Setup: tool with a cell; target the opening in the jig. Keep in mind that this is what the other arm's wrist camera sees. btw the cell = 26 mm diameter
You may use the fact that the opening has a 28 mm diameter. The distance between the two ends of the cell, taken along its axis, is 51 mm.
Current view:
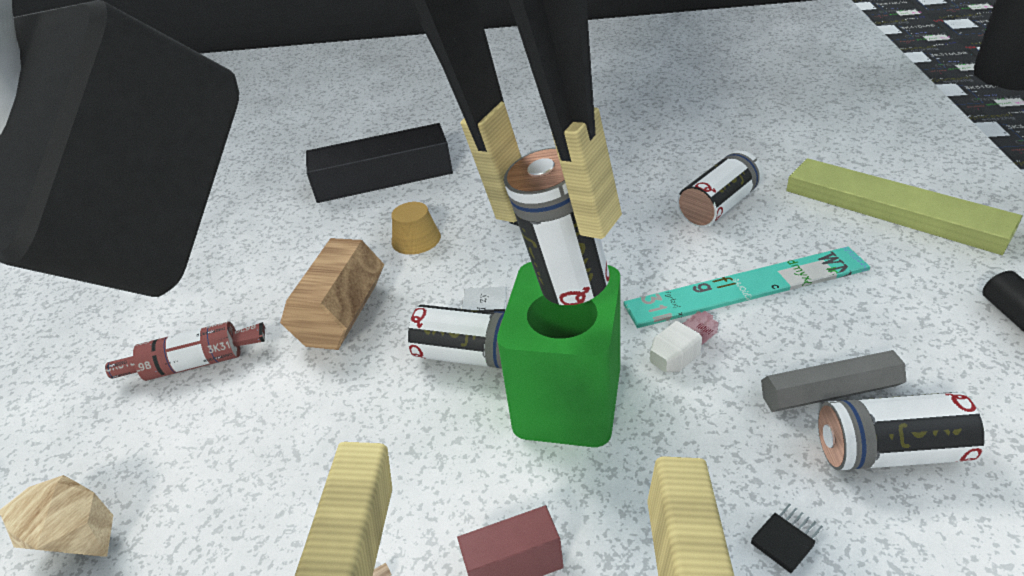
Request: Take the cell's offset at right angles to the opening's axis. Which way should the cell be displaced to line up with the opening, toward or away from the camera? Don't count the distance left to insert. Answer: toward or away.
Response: away

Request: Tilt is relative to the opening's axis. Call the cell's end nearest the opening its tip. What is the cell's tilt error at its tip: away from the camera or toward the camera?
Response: The tip is off by 2° away from the camera.

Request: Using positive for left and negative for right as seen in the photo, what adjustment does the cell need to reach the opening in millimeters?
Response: +5.8 mm

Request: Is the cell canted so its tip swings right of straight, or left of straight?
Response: Right

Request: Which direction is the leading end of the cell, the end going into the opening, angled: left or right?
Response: right

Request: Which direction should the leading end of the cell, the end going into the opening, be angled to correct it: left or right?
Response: left
